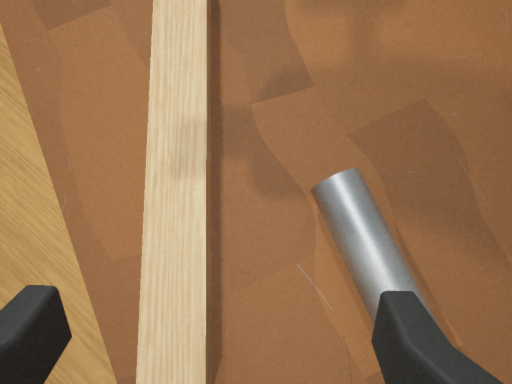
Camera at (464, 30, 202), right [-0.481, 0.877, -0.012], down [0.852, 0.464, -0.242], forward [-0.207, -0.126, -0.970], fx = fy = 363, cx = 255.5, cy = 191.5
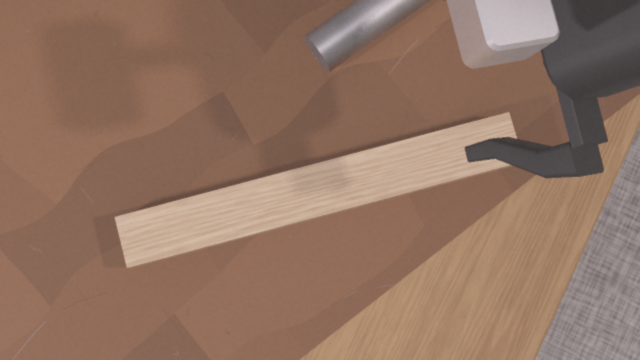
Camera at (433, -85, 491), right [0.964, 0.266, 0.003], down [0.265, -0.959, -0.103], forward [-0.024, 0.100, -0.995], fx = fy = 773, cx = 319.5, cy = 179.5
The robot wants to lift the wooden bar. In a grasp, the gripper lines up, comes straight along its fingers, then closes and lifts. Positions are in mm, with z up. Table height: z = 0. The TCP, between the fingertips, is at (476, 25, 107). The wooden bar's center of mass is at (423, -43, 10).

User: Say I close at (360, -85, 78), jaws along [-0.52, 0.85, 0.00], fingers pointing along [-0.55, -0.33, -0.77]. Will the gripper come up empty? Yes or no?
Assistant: Yes
